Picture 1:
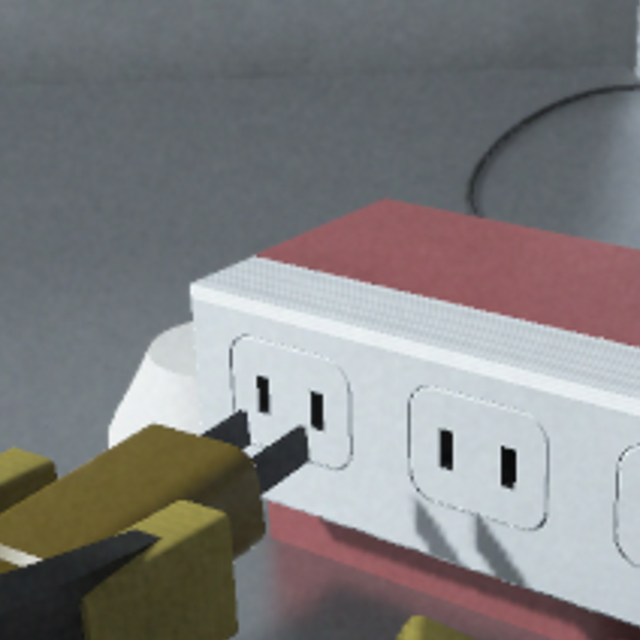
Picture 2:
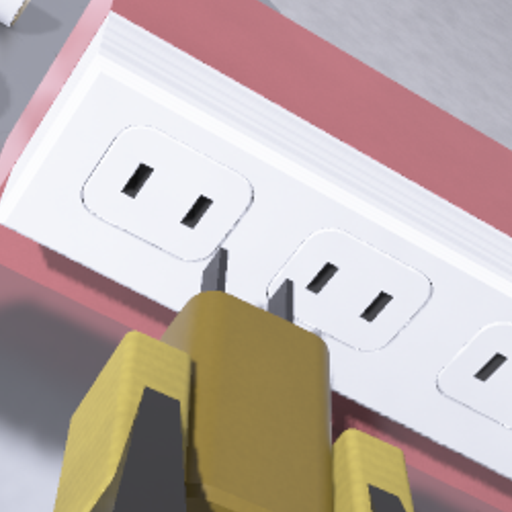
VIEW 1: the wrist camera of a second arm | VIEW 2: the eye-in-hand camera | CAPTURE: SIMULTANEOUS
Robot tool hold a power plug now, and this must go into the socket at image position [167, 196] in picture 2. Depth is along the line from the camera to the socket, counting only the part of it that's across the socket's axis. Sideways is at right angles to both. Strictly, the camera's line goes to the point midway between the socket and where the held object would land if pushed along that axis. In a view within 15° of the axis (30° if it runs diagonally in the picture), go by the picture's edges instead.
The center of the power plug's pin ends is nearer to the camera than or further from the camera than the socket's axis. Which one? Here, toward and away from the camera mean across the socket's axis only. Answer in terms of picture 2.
Further
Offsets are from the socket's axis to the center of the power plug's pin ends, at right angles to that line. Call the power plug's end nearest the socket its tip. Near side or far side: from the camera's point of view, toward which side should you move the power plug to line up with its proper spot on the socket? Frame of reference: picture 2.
Near side
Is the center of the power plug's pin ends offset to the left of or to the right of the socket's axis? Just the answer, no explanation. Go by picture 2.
Right
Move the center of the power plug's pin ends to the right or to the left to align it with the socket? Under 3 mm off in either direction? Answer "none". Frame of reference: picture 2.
Left
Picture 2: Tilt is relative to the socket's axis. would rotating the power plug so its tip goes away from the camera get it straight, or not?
yes
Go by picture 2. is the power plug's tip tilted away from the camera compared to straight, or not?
no
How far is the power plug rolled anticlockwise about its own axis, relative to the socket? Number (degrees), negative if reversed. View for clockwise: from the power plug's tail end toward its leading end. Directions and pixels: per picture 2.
2
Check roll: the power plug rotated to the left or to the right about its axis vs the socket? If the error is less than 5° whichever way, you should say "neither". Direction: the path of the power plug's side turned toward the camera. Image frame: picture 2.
neither
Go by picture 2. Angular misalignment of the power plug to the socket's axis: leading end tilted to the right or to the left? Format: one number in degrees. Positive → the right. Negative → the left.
1
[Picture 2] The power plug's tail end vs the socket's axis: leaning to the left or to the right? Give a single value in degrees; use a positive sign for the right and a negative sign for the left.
-1
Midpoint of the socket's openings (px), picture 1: [290, 403]
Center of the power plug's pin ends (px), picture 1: [276, 433]
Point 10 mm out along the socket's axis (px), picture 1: [254, 423]
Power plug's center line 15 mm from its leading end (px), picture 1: [215, 474]
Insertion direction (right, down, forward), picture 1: [0.52, -0.33, 0.79]
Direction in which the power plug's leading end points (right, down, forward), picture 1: [0.52, -0.38, 0.77]
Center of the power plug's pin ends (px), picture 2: [248, 275]
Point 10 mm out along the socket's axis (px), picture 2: [162, 227]
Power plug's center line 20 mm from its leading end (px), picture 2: [243, 359]
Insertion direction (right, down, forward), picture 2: [0.03, -0.49, 0.87]
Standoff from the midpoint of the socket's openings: 20.6 mm
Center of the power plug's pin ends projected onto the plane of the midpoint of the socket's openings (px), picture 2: [250, 207]
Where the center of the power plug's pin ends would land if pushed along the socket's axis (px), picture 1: [350, 389]
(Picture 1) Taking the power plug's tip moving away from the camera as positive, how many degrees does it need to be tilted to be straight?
2°
